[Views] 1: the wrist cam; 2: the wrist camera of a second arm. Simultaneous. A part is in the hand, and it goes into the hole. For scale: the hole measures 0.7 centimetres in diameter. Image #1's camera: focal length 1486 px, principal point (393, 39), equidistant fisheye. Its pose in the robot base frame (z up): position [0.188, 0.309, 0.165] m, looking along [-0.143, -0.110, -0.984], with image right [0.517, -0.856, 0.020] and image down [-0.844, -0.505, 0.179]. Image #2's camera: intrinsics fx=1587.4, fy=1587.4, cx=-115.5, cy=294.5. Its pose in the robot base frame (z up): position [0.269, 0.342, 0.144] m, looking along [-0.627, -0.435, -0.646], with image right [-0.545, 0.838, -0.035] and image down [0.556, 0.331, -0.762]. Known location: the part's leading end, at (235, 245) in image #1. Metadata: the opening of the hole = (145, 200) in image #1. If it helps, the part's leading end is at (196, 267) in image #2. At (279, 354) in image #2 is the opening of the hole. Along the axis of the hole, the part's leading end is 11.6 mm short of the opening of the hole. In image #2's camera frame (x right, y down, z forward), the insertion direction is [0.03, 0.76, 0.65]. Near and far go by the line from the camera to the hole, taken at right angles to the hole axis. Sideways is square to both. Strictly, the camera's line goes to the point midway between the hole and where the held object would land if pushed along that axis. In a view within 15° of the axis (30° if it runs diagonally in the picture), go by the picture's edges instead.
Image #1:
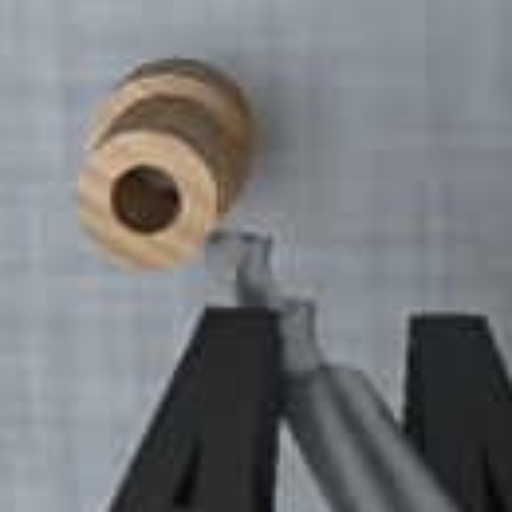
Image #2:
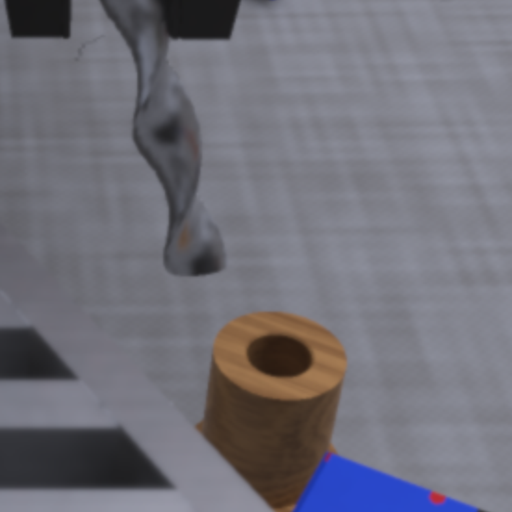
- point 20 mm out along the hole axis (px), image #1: (112, 267)
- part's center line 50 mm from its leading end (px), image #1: (388, 503)
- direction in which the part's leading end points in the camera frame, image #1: [-0.28, -0.18, 0.94]
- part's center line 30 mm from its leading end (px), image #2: (141, 23)
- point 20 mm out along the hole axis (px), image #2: (304, 206)
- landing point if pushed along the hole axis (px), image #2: (187, 349)
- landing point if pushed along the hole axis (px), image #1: (245, 208)
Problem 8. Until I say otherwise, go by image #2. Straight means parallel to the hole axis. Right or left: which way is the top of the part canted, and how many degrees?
Left, 15 degrees
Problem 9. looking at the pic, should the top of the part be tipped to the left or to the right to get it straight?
right
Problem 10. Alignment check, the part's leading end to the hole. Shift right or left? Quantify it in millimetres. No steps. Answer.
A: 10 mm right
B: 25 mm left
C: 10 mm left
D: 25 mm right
A
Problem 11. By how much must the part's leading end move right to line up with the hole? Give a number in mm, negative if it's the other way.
10
